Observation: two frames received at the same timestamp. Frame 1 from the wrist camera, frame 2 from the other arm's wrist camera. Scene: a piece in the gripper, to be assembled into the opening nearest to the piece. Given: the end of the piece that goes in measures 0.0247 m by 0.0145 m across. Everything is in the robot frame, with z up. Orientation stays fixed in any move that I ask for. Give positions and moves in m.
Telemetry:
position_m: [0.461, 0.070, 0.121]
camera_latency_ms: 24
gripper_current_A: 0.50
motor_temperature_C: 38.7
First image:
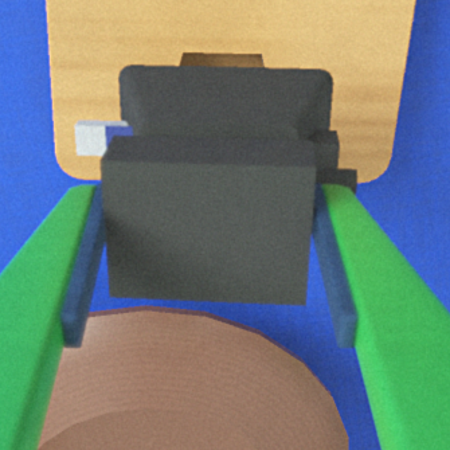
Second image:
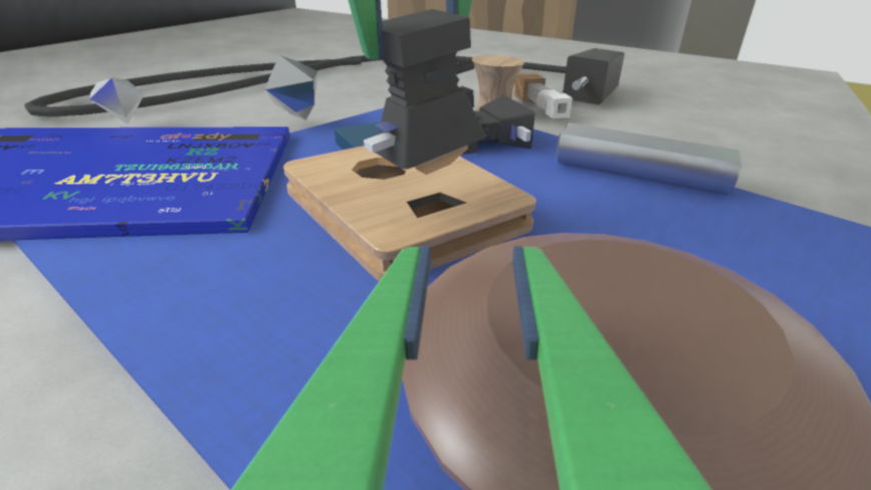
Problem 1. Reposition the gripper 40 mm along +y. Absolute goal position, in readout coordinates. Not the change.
[0.461, 0.110, 0.121]
